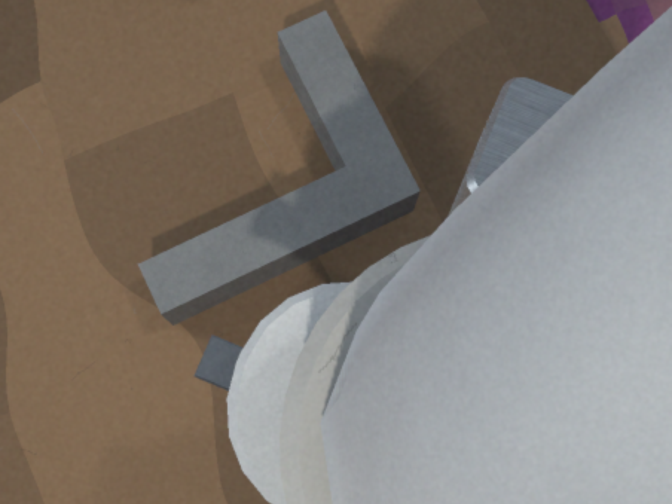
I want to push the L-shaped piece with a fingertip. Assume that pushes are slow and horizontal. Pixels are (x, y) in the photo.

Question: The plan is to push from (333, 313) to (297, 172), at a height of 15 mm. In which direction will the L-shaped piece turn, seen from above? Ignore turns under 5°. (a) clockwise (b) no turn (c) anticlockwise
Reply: b
